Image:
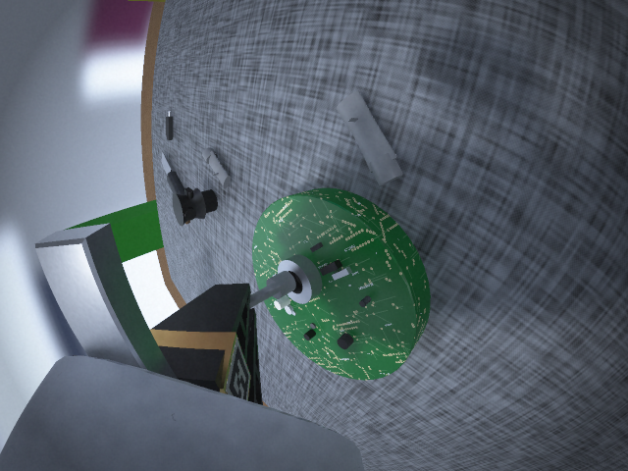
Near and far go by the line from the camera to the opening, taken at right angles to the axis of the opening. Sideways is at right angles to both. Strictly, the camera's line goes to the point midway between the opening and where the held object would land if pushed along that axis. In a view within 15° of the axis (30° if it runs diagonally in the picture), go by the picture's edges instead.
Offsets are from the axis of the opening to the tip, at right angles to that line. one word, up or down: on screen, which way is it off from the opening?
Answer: up
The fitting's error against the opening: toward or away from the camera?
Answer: Toward
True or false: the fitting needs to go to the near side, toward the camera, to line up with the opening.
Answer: False
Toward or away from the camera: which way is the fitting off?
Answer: Toward the camera
